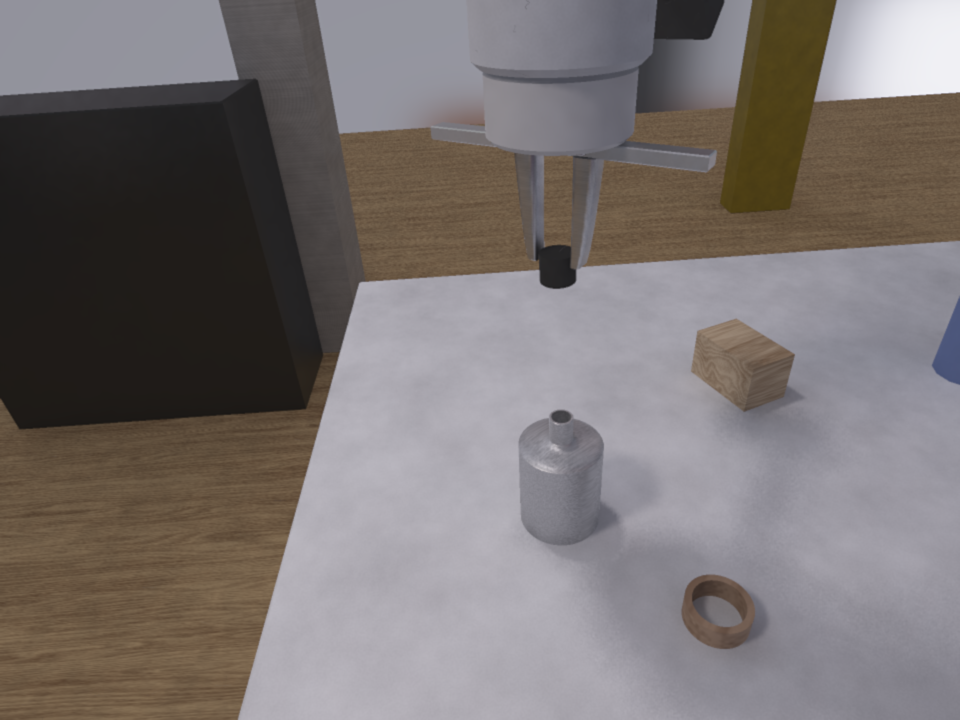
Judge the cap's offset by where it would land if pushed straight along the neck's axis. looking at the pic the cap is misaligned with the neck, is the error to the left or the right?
to the left
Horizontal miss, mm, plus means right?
-2.6 mm
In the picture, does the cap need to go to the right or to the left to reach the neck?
It needs to go to the right.
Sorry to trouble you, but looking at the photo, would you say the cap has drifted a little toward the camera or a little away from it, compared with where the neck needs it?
toward
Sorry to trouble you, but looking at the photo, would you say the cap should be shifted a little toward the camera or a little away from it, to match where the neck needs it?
away
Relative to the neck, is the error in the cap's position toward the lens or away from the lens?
Toward the lens
